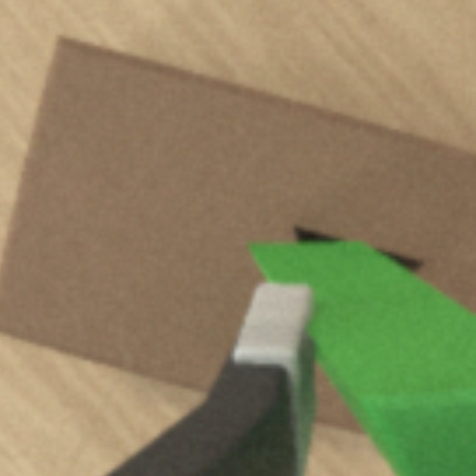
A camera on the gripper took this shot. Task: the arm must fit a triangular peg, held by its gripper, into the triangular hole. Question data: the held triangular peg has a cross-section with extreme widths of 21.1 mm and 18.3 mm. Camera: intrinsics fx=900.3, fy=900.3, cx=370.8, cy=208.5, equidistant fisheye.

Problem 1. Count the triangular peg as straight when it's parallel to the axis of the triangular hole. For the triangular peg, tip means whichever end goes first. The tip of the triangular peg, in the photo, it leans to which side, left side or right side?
left
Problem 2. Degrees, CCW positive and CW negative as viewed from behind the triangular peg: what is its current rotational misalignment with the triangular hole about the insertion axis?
15°
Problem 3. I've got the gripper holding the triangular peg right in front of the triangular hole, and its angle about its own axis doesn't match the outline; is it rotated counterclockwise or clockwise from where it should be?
It's rotated 15° counterclockwise from where it should be.
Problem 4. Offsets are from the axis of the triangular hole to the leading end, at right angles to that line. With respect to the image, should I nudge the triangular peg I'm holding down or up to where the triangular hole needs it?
down
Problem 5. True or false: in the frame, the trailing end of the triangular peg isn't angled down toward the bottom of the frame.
False
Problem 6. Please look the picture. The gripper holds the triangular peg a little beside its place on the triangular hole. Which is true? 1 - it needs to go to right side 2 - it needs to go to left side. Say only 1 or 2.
1
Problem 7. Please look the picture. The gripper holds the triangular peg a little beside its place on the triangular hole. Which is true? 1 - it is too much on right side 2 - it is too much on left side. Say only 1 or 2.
2
